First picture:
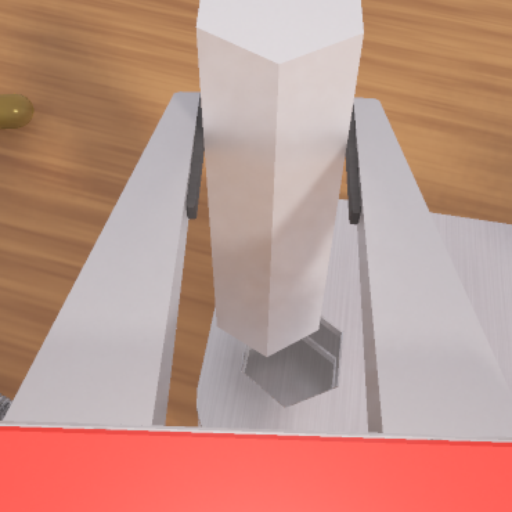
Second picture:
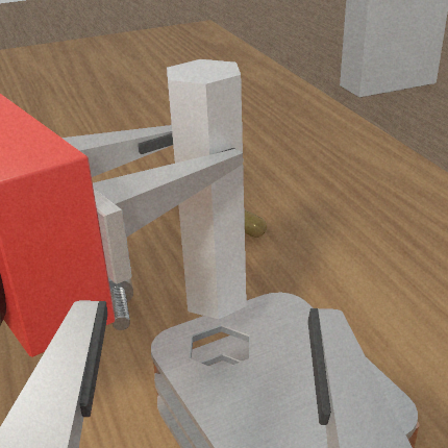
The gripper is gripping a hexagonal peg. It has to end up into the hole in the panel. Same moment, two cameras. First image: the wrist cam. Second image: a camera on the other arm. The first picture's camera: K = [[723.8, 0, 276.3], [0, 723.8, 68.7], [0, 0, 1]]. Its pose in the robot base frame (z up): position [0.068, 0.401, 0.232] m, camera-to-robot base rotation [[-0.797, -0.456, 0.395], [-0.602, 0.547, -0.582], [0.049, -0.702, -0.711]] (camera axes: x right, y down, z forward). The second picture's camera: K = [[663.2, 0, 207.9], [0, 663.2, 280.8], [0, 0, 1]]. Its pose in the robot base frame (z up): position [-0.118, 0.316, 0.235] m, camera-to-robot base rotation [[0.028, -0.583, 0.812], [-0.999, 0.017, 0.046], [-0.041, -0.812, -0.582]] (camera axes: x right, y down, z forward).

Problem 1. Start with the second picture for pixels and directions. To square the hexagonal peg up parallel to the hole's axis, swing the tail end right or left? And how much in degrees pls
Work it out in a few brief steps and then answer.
Bottom at (215, 299)
50 mm back along its center line: (210, 198)
If it were straight, that would be at (211, 199)
The difference has a component of 1.3 px left
At about 2.5 px/mm, that's 1.3 / 2.5 = 0.5 mm
Its tail end leans asin(0.5 / 50) = 1° that way, so its bottom points right
Answer: Right, 1°
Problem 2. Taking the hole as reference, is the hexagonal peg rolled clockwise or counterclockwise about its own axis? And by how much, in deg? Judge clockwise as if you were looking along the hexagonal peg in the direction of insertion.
Counterclockwise, 7°
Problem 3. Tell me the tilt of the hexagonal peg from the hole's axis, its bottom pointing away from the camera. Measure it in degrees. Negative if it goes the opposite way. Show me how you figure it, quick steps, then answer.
Bottom at (215, 299)
50 mm back along its center line: (210, 198)
If it were straight, that would be at (211, 199)
The difference has a component of 1.1 px farther from the camera
At about 1.2 px/mm, that's 1.1 / 1.2 = 0.9 mm
Its tail end leans asin(0.9 / 50) = 1° that way, so its bottom points closer to the camera
Answer: -1
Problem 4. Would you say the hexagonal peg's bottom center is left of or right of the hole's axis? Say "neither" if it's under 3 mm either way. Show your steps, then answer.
Bottom at (215, 299), hole at (220, 346)
Gap along the axis ≈ 20.6 mm
Pushed straight in, it lands at (217, 334)
Its miss has a component of 2.2 px left
Scale that way ≈ 2.19 px/mm
Offset = 2.2 / 2.19 = 1.0 mm
Answer: neither
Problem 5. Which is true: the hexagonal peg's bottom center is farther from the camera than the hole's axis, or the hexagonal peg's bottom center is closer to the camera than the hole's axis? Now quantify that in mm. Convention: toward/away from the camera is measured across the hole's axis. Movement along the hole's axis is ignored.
Farther, 8.4 mm
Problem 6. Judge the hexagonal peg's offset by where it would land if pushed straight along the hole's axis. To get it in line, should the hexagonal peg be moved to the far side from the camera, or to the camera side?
To the camera side, 8.4 mm.
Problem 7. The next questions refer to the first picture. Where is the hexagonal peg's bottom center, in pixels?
(268, 300)
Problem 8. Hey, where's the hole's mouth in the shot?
(292, 350)
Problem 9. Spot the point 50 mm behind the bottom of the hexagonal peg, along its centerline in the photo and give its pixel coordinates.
(273, 186)
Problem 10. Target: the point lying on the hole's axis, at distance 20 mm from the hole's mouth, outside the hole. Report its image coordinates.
(297, 316)
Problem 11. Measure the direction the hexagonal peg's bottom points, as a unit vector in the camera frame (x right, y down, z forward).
[-0.03, 0.70, 0.71]
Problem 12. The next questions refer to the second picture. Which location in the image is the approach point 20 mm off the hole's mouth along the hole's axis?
(218, 311)
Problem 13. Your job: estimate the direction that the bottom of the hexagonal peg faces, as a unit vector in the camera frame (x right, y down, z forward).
[0.05, 0.82, 0.57]
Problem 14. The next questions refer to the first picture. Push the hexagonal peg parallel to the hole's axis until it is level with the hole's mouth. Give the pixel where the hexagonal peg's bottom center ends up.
(265, 335)
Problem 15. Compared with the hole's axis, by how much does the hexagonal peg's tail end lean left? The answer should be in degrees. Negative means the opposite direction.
+1
